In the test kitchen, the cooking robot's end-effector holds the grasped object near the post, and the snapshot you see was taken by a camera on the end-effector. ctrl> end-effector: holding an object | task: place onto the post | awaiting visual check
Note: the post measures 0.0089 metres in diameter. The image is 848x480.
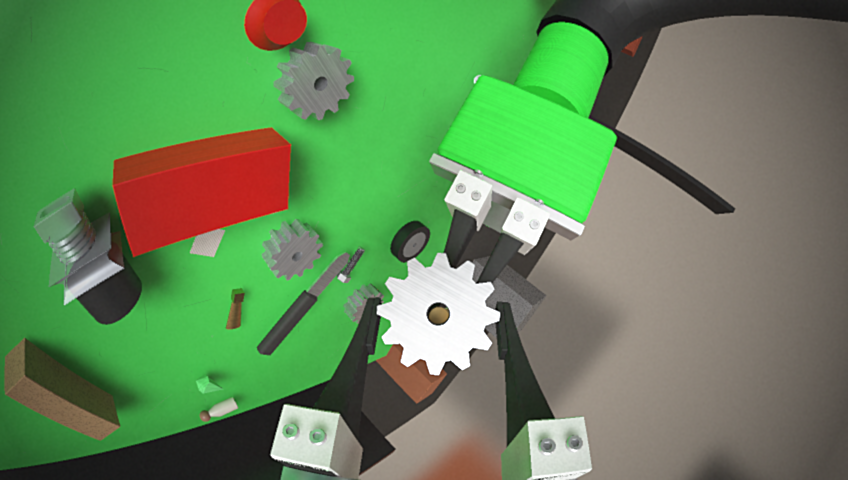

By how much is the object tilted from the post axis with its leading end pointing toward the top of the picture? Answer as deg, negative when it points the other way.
1

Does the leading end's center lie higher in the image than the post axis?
Yes
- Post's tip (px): (438, 317)
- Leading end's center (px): (438, 313)
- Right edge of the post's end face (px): (448, 317)
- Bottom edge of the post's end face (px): (438, 326)
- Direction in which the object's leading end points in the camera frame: [0.04, 0.20, 0.98]
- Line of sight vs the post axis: 6°

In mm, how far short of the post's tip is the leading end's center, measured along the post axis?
Hard to tell when looking along the axis: roughly 0 to 11 mm. A look from the side would help.
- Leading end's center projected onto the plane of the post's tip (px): (438, 313)
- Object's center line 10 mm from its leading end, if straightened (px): (435, 313)
